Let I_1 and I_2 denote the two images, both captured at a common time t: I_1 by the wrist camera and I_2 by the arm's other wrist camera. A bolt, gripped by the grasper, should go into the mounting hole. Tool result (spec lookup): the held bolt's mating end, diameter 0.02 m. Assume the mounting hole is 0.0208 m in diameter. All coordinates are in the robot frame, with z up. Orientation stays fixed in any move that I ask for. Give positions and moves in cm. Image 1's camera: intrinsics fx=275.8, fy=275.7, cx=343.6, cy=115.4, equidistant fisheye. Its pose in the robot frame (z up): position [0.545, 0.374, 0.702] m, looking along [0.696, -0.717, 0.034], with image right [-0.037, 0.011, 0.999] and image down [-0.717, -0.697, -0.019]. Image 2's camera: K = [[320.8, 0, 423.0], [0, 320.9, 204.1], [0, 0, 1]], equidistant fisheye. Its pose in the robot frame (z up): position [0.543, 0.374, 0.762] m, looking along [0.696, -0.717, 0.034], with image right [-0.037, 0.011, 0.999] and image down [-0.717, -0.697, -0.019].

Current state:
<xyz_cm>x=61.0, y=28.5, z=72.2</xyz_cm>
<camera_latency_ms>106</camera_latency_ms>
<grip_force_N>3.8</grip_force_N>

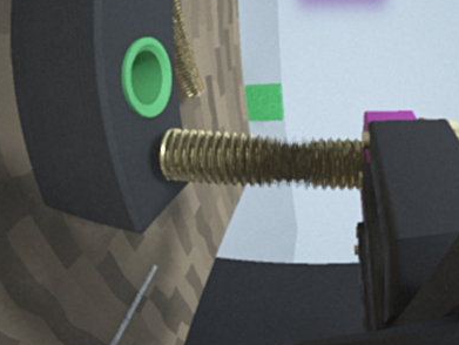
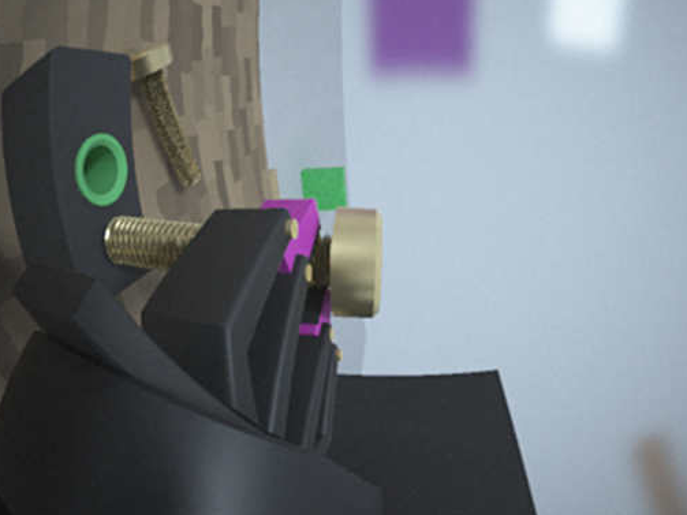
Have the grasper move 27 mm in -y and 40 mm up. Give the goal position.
x=61.0, y=25.8, z=76.2
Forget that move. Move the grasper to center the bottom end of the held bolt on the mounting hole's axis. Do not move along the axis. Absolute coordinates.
x=62.7, y=30.8, z=72.2
